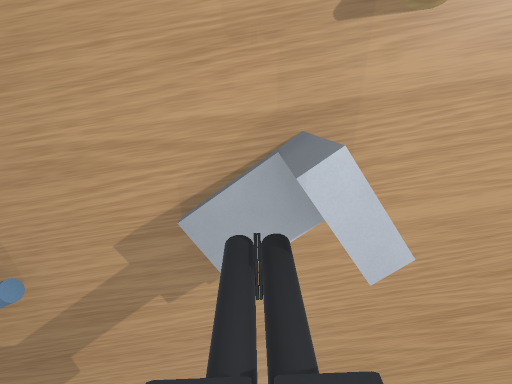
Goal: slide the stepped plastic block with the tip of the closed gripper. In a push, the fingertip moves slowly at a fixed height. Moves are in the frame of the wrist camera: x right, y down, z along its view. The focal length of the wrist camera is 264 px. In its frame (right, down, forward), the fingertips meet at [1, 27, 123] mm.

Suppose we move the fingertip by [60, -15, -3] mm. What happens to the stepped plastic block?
It slides, and turns counterclockwise by about 30° (seen from above).

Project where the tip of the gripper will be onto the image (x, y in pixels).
[391, 219]

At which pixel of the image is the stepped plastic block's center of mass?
[295, 202]

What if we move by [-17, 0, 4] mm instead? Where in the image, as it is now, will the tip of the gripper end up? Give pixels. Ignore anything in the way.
[222, 248]

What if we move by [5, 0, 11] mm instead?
[268, 245]
